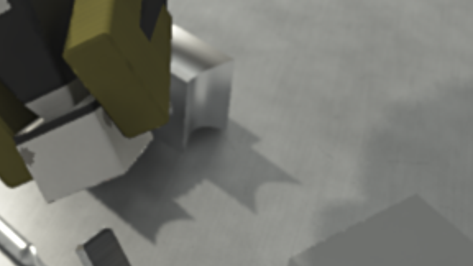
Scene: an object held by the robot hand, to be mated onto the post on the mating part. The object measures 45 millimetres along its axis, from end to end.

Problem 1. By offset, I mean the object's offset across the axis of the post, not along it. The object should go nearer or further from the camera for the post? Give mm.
Further, 2.2 mm.
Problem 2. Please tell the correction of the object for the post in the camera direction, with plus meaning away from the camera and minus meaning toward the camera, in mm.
+2.2 mm
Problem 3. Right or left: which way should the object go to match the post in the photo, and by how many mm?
Left, 6.0 mm
